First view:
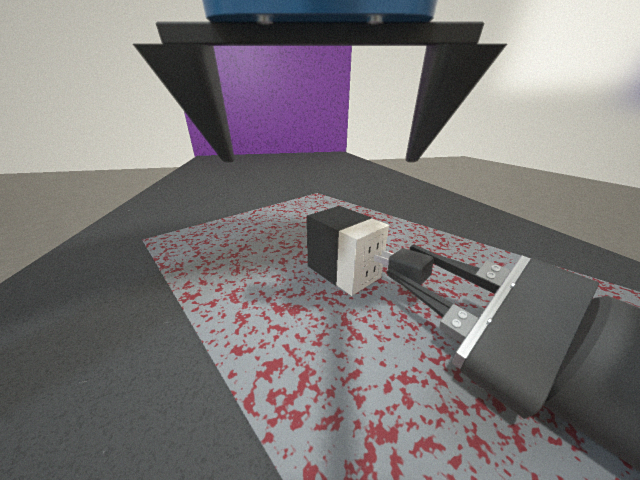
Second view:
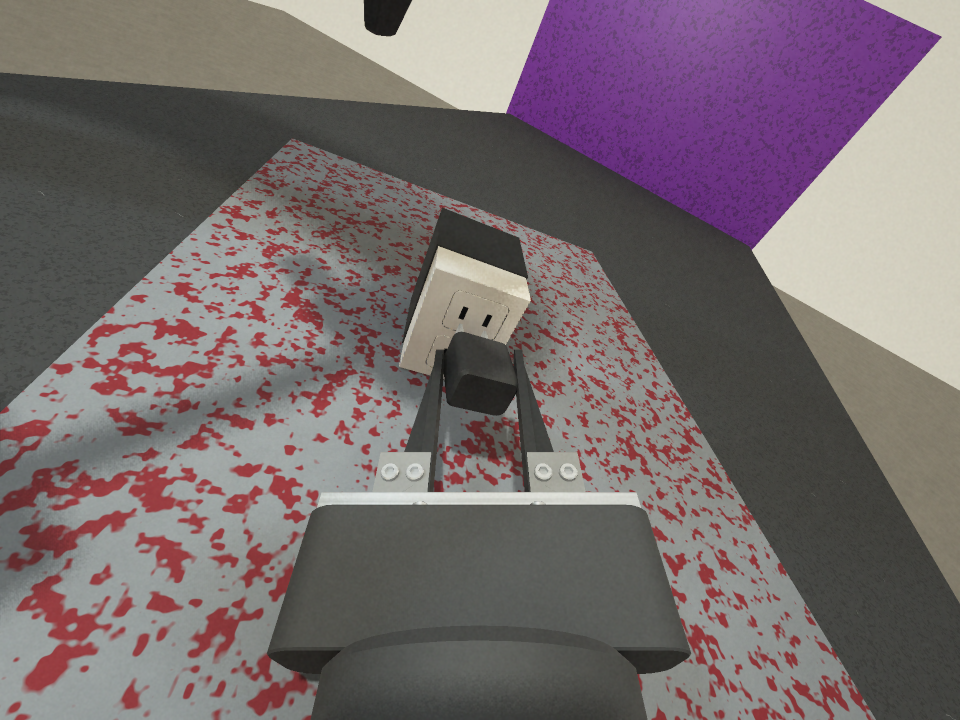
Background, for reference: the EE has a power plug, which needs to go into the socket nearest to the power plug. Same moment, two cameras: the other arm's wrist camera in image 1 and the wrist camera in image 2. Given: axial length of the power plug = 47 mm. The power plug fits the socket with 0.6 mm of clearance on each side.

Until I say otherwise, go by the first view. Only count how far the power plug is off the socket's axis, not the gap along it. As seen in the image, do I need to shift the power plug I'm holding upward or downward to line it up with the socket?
upward

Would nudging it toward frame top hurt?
No

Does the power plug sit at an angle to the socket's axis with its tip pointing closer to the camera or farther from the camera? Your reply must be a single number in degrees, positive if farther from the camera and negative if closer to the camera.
0

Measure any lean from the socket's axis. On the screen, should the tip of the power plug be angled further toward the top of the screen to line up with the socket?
Yes

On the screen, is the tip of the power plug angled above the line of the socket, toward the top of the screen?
No

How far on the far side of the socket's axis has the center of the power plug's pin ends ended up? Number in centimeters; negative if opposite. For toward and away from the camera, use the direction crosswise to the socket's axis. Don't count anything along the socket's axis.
0.24

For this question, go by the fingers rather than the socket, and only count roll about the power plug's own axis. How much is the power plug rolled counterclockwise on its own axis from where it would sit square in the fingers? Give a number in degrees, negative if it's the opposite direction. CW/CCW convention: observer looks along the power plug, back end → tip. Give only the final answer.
-23

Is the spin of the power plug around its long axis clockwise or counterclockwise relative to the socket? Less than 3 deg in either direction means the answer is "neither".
neither

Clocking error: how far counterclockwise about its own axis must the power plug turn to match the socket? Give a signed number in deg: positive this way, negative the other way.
1
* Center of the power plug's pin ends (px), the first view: (378, 255)
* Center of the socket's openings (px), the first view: (373, 248)
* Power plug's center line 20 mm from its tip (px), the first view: (396, 261)
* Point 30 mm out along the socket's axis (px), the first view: (400, 260)
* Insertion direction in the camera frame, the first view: [-0.65, -0.36, 0.68]
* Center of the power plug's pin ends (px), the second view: (470, 332)
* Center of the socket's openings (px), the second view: (475, 317)
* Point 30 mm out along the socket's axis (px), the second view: (476, 355)
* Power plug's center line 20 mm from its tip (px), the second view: (475, 355)
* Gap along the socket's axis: 0.64 cm
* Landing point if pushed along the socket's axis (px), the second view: (470, 324)
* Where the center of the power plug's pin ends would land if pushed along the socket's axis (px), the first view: (372, 252)

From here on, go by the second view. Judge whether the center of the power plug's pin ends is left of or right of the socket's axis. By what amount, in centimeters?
0.25 cm left

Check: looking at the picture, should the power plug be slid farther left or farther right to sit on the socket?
Farther right
